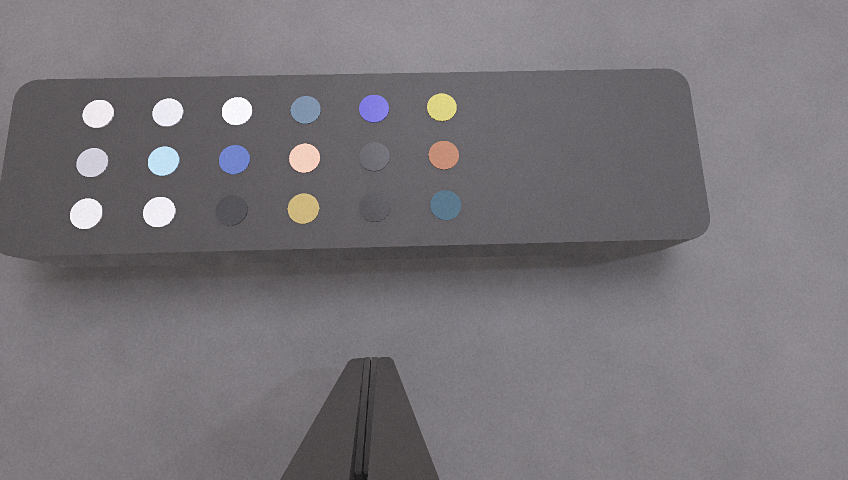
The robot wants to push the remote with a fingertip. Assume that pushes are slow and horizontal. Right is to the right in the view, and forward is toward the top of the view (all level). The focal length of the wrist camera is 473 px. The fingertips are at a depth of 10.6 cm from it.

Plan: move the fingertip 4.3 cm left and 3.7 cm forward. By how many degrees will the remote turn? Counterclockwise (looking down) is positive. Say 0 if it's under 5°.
-10

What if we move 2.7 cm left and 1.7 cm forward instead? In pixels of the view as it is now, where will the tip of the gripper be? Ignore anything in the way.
(255, 287)

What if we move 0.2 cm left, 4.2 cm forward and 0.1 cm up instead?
(367, 182)
